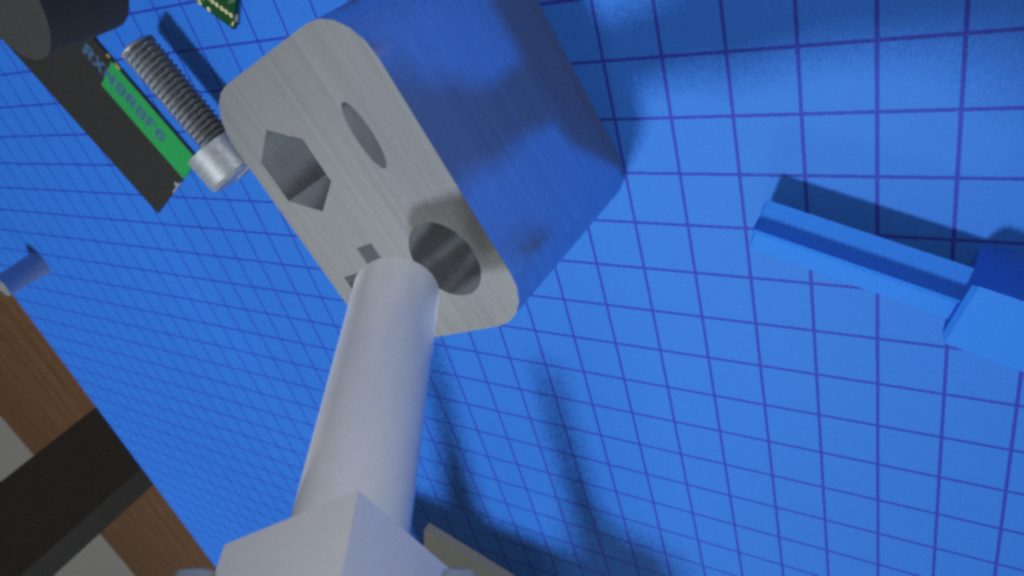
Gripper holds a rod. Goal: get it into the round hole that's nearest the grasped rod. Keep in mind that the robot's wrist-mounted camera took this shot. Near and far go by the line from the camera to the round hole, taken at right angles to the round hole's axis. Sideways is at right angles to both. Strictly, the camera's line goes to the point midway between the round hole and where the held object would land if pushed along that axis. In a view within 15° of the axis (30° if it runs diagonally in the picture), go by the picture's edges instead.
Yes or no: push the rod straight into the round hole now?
No. Tilt the rod's back end 21 deg toward the top of the picture and 22 deg further from the camera, pivoting on its tip. Move the rod 2.0 mm toward the bottom of the picture and 0.9 mm nearer to the camera. Then guide it straight in.

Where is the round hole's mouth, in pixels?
(444, 259)

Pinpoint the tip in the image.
(396, 291)

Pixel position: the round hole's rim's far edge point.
(425, 277)

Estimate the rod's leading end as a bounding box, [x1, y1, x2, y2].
[354, 257, 439, 323]

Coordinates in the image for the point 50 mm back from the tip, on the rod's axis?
(354, 507)

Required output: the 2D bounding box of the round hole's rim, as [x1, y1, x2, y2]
[408, 222, 481, 295]

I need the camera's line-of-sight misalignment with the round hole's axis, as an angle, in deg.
52 deg

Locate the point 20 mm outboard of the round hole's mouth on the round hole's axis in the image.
(384, 317)

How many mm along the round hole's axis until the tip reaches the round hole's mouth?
13.2 mm

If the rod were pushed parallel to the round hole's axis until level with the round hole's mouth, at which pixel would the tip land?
(435, 254)

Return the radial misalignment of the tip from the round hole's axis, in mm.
2.2 mm
